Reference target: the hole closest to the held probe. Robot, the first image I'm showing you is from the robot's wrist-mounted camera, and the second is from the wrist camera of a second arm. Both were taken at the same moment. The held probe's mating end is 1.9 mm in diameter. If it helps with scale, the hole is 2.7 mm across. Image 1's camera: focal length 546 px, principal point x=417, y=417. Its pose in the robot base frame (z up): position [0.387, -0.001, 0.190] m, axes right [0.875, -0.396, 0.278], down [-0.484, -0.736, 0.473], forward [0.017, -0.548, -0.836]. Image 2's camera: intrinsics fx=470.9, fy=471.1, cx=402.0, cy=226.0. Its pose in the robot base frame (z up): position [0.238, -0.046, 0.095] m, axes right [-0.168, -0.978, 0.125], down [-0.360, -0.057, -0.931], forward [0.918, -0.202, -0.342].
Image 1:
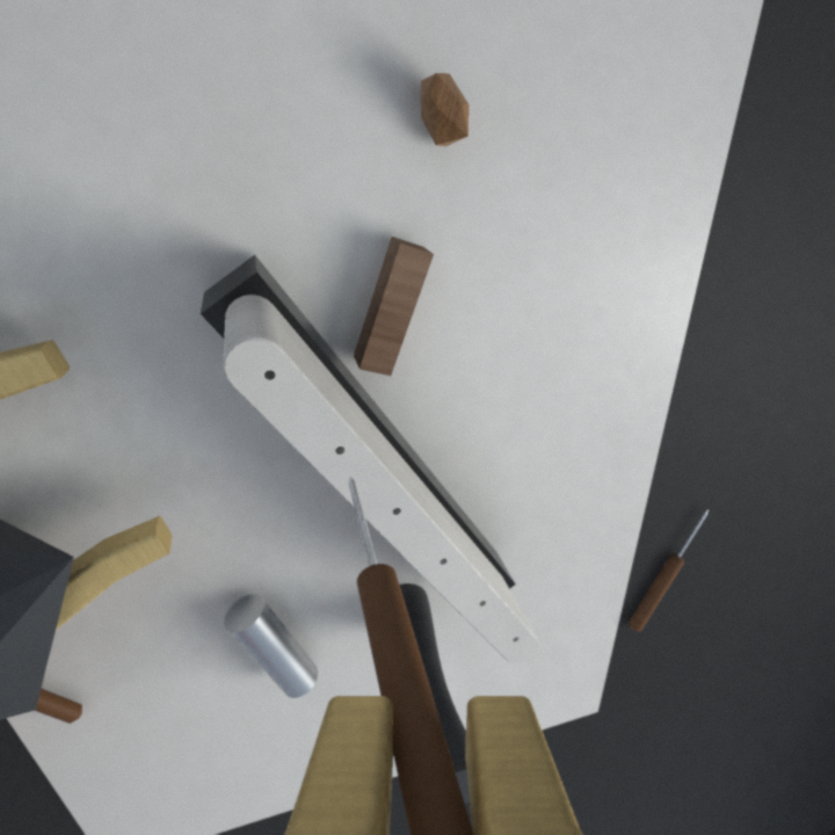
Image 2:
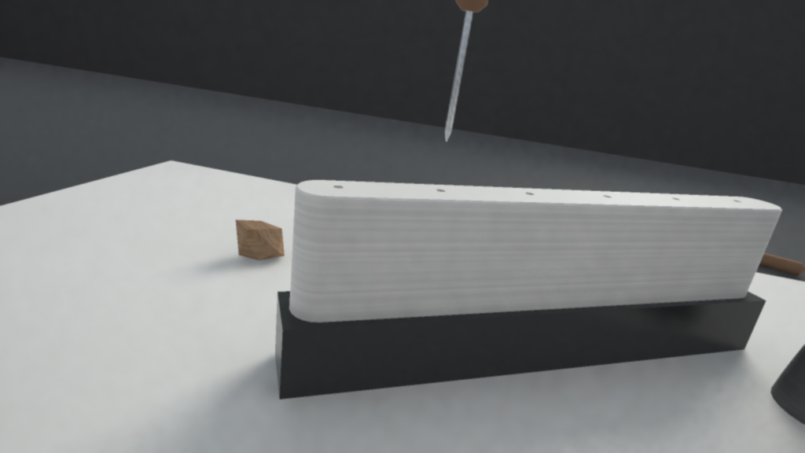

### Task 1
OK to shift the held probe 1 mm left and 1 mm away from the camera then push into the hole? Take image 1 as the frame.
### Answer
Yes. It's already straight, so go ahead.
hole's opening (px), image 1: x=340, y=450
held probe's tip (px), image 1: x=350, y=476
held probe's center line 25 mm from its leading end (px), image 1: x=367, y=542
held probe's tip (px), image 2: x=446, y=141
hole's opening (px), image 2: x=440, y=190
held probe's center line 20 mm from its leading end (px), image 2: x=459, y=67
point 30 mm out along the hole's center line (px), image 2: x=457, y=83
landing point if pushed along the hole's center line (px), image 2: x=438, y=189
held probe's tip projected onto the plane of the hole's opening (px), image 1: x=341, y=448
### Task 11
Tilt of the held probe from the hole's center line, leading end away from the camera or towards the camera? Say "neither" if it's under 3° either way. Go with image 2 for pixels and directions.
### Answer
neither
